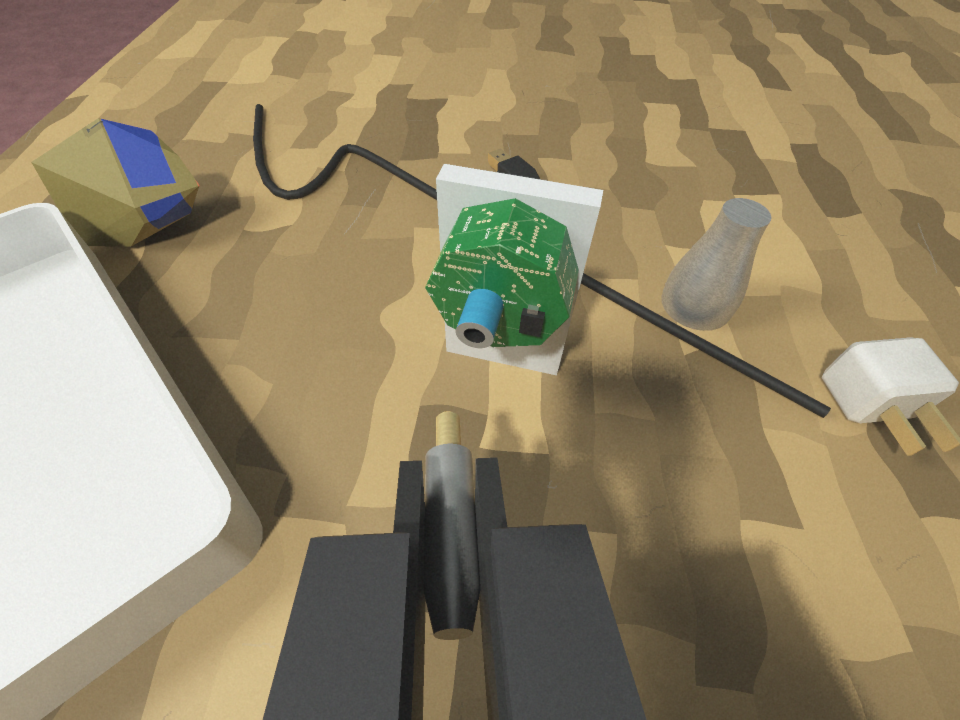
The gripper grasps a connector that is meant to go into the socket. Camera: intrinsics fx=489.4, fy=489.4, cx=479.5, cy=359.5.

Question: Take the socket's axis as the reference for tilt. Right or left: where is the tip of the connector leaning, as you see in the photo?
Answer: left
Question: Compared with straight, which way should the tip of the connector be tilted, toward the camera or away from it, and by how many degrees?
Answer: Toward the camera, 12°
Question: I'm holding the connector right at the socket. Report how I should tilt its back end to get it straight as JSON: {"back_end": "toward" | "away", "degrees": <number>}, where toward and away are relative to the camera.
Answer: {"back_end": "away", "degrees": 12}
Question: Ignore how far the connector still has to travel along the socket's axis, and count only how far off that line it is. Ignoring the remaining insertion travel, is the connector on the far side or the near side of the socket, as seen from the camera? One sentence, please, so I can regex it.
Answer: It is on the far side.
